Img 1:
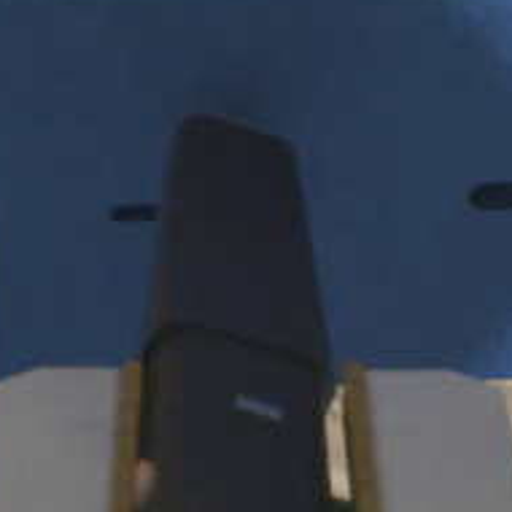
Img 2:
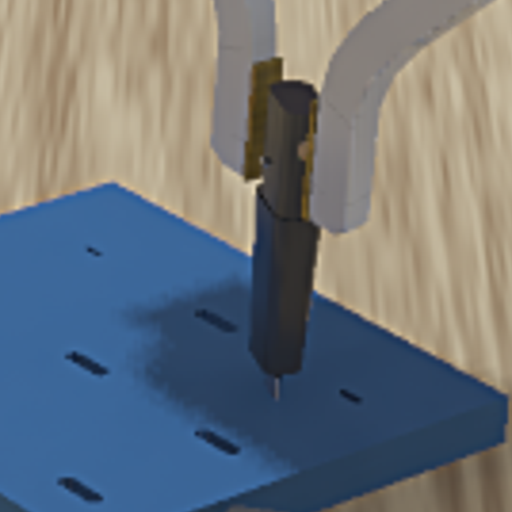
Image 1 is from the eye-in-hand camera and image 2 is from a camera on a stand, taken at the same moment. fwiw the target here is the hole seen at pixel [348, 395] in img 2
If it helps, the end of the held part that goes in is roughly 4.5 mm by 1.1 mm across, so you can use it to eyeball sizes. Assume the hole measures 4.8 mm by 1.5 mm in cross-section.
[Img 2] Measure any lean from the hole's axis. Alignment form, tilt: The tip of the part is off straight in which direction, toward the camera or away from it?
The tip is off straight by 4° away from the camera.
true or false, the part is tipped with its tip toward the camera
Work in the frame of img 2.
false
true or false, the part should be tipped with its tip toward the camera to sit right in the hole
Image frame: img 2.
true
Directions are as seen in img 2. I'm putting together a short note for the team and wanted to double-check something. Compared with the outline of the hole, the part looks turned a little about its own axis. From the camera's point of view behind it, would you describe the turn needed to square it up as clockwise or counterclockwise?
Counterclockwise
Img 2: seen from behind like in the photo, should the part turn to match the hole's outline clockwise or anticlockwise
anticlockwise
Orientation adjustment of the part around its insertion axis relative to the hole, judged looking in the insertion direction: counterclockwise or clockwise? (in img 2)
counterclockwise
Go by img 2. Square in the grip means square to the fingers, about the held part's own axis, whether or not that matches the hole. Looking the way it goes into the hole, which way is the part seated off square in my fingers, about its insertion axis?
Clockwise
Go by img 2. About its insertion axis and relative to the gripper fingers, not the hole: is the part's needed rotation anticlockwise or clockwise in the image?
anticlockwise
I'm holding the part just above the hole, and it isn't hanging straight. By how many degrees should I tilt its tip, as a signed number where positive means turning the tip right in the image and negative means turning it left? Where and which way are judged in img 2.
3°
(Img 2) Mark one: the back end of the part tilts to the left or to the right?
right
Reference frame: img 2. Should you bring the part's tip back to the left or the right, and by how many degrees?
The right, 3°
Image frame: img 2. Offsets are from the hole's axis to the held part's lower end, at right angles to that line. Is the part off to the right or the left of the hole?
It's off to the left.
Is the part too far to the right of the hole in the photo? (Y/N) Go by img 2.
N
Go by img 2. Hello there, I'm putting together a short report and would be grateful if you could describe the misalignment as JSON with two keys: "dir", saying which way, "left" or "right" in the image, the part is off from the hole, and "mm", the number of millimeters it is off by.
{"dir": "left", "mm": 10.3}
